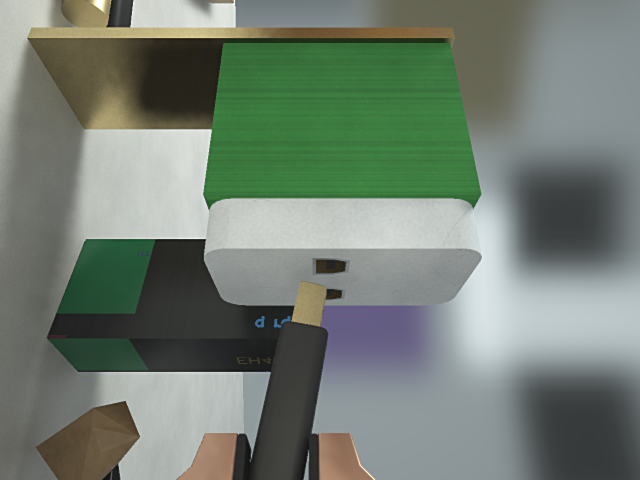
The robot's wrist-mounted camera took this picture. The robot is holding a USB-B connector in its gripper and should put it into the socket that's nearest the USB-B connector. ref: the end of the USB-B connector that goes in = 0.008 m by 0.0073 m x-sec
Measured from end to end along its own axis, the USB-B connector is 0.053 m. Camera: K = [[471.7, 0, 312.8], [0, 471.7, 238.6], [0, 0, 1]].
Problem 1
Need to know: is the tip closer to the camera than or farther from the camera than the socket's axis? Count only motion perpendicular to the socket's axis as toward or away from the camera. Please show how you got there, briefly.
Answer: Tip at (313, 288), socket at (330, 266)
Gap along the axis ≈ 4.5 mm
Pushed straight in, it lands at (313, 273)
Its miss has a component of 6.7 px farther from the camera
Scale that way ≈ 1.53 px/mm
Offset = 6.7 / 1.53 = 4.4 mm
So: Farther

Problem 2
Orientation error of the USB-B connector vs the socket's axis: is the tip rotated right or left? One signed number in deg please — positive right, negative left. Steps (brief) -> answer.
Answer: Tip at (313, 288)
30 mm back along its center line: (291, 400)
If it were straight, that would be at (313, 402)
The difference has a component of 22.2 px left
At about 4.09 px/mm, that's 22.2 / 4.09 = 5.4 mm
Its rear end leans asin(5.4 / 30) = 10° that way, so its tip points right
So: 10

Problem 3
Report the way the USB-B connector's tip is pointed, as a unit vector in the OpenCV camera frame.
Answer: [0.18, -0.86, 0.47]

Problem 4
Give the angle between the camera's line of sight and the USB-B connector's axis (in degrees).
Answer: 68°

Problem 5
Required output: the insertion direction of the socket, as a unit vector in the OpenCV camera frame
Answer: [0.00, -0.88, 0.48]
